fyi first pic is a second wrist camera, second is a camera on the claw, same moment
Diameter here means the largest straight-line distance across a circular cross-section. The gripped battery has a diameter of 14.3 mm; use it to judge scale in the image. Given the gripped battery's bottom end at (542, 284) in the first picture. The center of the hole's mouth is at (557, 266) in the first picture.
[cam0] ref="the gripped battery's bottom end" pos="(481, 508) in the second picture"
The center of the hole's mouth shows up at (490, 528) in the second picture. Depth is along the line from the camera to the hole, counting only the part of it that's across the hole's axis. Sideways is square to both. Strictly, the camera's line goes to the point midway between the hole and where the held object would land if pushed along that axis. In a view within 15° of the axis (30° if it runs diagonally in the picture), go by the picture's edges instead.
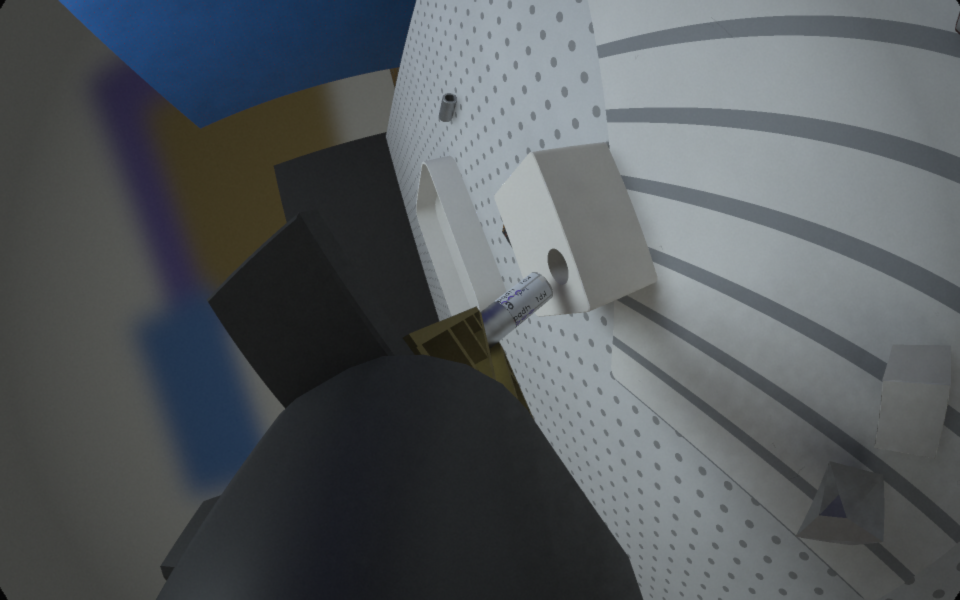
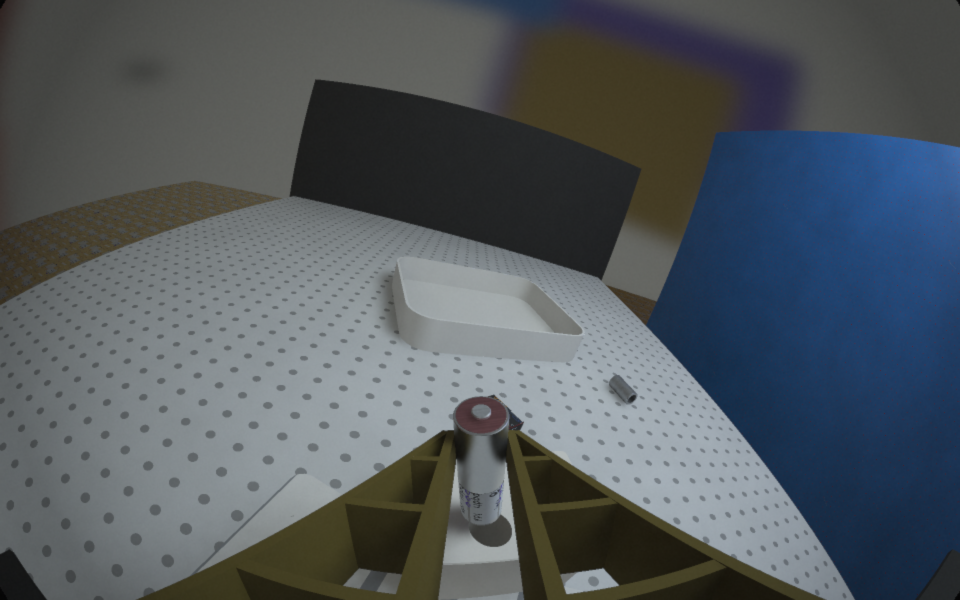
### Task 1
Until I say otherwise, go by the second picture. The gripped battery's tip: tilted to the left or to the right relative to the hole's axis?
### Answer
Right

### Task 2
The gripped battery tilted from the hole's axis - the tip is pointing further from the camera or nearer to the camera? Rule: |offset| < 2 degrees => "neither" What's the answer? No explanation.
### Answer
Further

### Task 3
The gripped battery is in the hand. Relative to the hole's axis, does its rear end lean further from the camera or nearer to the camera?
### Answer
Nearer

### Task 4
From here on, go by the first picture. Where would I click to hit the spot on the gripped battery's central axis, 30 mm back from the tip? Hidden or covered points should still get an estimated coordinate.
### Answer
(490, 325)

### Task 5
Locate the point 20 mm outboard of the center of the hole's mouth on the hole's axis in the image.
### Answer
(518, 280)

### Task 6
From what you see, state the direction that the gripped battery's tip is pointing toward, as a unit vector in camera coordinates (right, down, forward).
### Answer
[0.76, -0.57, 0.30]

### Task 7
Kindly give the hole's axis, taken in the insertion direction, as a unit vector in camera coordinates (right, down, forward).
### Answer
[0.91, -0.32, 0.27]

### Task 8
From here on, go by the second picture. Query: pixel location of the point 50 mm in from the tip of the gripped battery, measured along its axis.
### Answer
(481, 414)

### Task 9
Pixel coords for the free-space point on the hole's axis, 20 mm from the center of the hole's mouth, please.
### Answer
(508, 499)

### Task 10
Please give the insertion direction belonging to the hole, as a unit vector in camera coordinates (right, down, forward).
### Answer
[-0.28, 0.90, 0.35]

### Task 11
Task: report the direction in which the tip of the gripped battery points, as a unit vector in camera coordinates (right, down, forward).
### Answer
[0.00, 0.89, 0.45]

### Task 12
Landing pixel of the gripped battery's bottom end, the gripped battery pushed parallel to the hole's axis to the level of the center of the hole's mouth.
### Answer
(474, 520)

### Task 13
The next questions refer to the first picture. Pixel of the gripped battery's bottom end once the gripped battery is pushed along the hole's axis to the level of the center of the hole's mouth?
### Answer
(557, 279)

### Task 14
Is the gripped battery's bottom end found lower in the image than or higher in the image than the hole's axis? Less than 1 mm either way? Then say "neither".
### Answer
Lower

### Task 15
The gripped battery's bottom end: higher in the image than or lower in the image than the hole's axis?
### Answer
Lower
